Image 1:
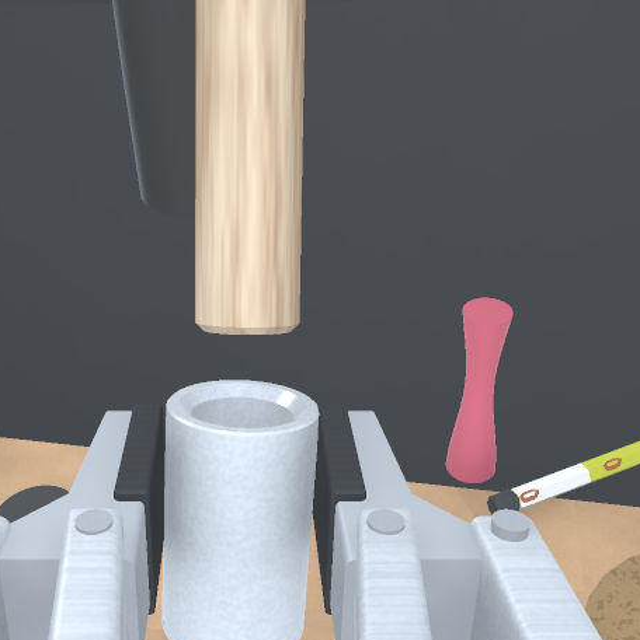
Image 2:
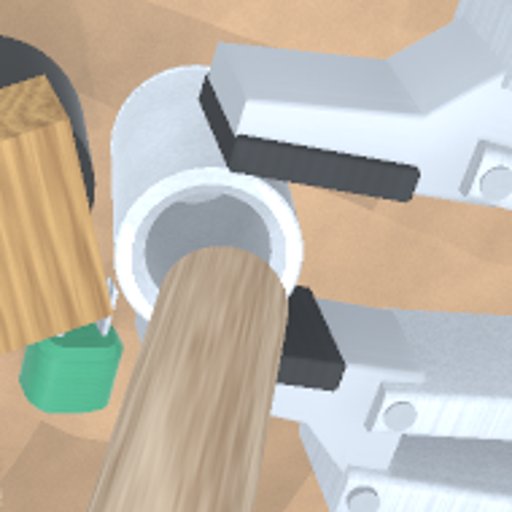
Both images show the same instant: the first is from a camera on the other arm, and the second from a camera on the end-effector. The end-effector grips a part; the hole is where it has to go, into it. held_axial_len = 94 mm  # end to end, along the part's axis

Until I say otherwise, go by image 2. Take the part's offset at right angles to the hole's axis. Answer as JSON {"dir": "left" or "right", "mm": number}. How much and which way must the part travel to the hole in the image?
{"dir": "left", "mm": 1.0}
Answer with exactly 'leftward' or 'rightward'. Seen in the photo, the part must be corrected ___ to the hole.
leftward
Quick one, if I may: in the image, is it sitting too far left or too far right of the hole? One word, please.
right
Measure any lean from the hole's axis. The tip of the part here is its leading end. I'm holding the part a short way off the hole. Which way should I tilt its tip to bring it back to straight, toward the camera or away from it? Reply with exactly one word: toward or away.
toward
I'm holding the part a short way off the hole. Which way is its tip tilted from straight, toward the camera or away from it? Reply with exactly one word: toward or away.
away
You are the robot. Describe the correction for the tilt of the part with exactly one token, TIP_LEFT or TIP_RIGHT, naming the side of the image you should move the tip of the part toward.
TIP_LEFT
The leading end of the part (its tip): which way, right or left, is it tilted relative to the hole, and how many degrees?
Right, 10°
